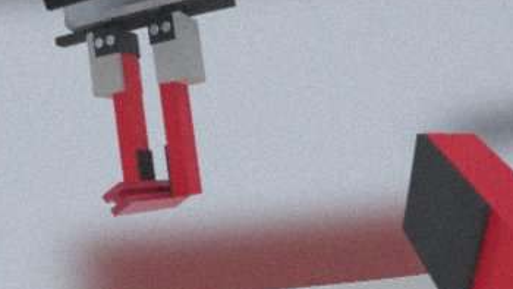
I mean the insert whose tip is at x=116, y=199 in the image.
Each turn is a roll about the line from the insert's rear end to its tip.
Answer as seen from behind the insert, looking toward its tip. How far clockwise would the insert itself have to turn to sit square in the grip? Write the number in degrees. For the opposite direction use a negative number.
-28
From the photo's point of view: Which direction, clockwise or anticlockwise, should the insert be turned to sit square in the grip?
clockwise
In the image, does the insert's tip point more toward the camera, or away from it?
toward
